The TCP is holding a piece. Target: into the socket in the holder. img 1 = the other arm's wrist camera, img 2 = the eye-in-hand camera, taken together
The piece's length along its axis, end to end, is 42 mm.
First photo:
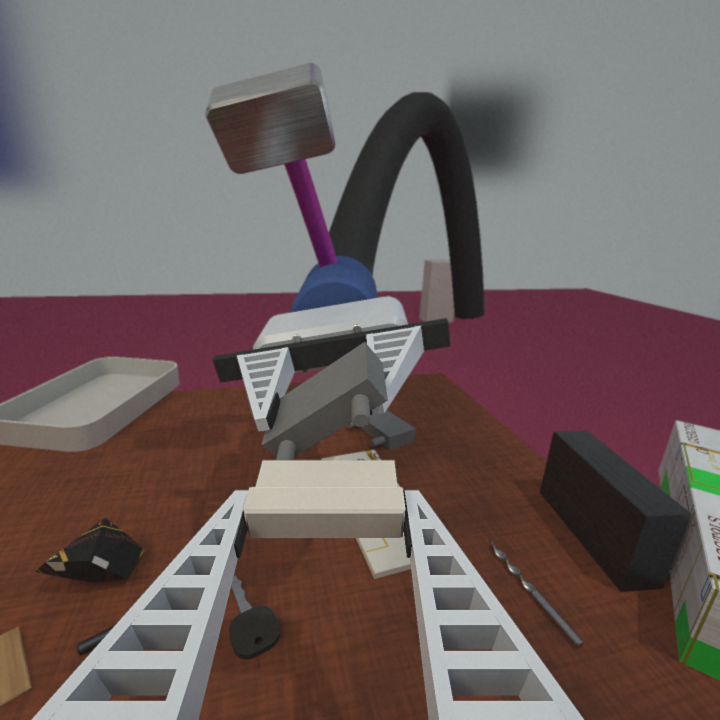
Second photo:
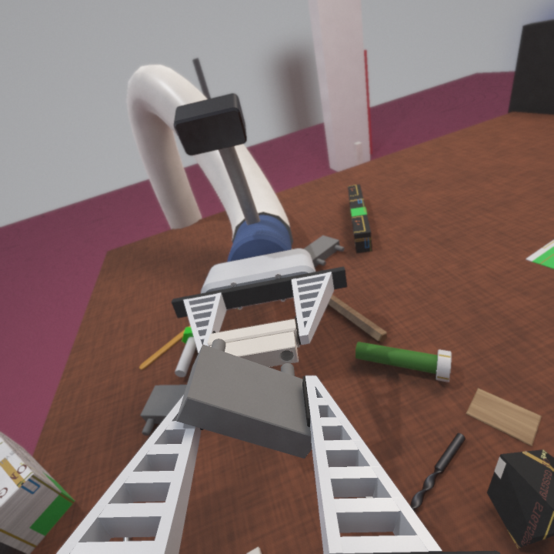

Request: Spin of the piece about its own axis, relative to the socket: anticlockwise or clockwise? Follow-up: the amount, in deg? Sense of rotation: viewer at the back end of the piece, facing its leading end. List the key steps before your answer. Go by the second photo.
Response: Across its leading end, its midline runs from x=213, y=341 to x=292, y=369
Matched to the socket, that would run from x=212, y=363 to x=296, y=348
So it's rolled about 37° clockwise
So: clockwise, 37°
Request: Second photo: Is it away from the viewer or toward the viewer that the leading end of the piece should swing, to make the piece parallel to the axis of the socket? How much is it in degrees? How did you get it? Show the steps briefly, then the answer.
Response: If it were straight, the piece would be seen about 39° from end-on
It's seen about 40° from end-on
Its back end leans 40 - 39 = 1° away from the viewer, so its leading end points toward the viewer
So: away, 1°
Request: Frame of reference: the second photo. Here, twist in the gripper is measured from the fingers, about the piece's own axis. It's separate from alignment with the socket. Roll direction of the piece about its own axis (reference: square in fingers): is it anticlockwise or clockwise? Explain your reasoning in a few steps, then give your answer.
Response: Across its leading end, its midline runs from x=213, y=341 to x=292, y=369
Square in the fingers, that would run from x=210, y=357 to x=297, y=354
So it's rolled about 27° clockwise
So: clockwise
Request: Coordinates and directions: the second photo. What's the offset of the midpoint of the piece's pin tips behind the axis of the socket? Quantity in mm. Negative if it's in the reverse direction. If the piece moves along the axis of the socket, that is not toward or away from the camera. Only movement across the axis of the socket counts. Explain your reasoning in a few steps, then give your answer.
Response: The second photo: leading end at x=254, y=355, socket at x=252, y=362
The first photo: leading end at x=320, y=444, socket at x=329, y=470
Let g be the gap along the axis, d the offset away from the second photo's camera, and s the offset to the right in the second photo
s ≈ 0.6 mm
In the second photo it looks -3.1 mm out along the axis: 0.65 g + 0.76 d = -3.1
In the first photo it looks 8.9 mm out along the axis: 0.72 g - 0.65 d - 0.26 s = 8.9
Solving: g = 5.0 mm, d = -8.4 mm
So: -8.4
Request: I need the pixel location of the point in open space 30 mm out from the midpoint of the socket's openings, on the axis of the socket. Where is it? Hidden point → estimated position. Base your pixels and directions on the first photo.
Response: x=332, y=418
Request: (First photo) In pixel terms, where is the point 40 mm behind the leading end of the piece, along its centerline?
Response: x=326, y=385
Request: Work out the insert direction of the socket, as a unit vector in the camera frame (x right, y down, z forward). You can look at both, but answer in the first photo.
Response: [0.00, 0.50, -0.86]
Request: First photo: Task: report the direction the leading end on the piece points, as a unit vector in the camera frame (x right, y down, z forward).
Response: [0.01, 0.49, -0.87]
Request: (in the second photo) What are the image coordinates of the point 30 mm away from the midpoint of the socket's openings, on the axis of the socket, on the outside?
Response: x=248, y=408
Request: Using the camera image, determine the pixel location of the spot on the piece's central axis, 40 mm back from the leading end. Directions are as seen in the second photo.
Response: x=250, y=425
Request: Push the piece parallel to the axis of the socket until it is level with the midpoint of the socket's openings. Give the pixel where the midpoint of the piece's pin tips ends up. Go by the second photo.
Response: x=254, y=349
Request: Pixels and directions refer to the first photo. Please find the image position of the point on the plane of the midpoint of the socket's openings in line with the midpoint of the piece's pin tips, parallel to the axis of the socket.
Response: x=319, y=454
